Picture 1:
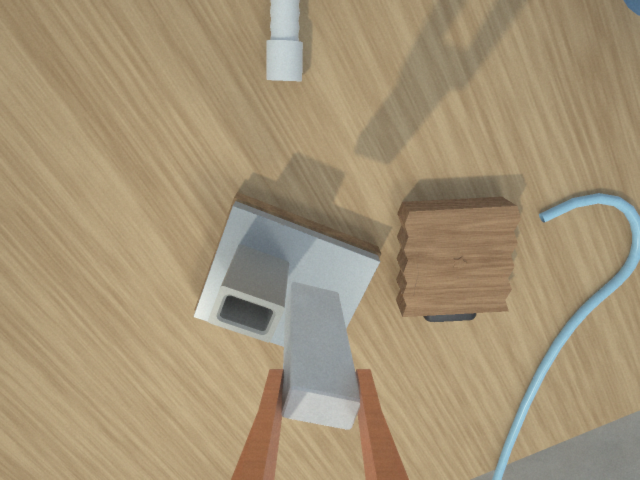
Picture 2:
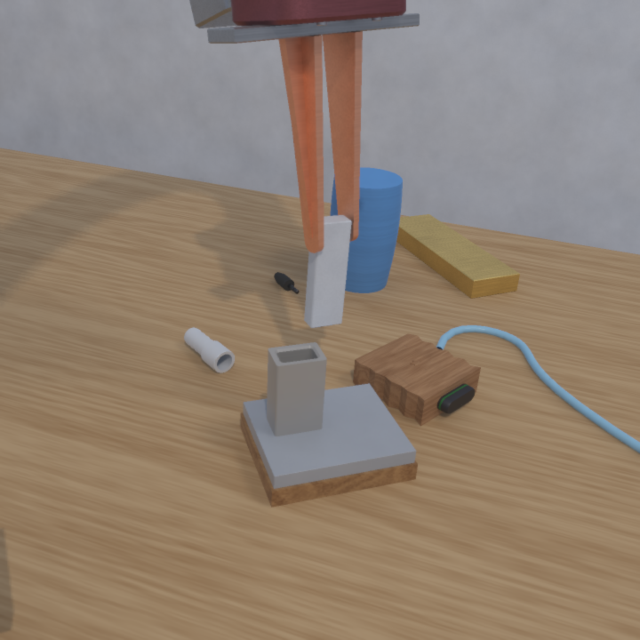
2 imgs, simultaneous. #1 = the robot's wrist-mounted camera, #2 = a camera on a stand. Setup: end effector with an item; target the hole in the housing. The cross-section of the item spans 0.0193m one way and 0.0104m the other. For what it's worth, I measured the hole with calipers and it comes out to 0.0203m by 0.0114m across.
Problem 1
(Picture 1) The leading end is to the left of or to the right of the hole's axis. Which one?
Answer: right
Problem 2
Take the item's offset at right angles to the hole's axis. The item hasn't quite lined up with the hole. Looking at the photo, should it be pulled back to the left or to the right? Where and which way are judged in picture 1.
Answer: It should be pulled back to the left.
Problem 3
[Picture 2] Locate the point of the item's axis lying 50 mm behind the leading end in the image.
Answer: (329, 238)
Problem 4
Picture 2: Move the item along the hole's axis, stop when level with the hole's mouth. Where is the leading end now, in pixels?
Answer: (322, 330)
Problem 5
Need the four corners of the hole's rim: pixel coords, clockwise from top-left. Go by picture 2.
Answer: (275, 350), (312, 346), (318, 357), (281, 361)
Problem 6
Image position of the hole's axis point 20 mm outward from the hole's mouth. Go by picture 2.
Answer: (298, 320)
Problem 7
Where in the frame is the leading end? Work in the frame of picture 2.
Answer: (322, 322)
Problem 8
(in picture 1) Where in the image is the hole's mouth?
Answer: (246, 315)
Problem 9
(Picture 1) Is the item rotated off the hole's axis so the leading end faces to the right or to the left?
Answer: left
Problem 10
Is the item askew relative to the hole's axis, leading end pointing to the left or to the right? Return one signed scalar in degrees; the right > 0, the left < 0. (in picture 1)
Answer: -1.9
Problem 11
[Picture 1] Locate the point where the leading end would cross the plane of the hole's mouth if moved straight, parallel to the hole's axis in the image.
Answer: (312, 291)
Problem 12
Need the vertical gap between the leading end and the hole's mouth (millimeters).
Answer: 5.5 mm
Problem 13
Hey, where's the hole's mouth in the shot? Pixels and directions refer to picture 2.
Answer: (297, 353)
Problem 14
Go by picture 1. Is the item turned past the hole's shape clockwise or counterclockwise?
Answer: counterclockwise
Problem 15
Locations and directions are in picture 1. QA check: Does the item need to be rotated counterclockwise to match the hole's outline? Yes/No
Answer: No
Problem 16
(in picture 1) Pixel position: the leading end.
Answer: (312, 297)
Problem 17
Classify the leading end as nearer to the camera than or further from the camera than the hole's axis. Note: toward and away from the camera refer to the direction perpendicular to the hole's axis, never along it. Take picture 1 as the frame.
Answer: nearer
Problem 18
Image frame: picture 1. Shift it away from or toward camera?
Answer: Away
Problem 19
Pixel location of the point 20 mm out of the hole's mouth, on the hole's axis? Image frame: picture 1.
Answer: (238, 343)
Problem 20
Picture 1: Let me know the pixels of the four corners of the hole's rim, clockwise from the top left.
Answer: (226, 295), (274, 311), (264, 333), (218, 318)
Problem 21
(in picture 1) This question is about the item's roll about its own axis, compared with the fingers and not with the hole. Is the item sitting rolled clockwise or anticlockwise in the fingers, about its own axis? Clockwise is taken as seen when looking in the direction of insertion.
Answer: clockwise
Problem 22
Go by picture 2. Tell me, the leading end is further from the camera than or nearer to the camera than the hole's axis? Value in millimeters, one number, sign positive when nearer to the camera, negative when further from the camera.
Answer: -26.2
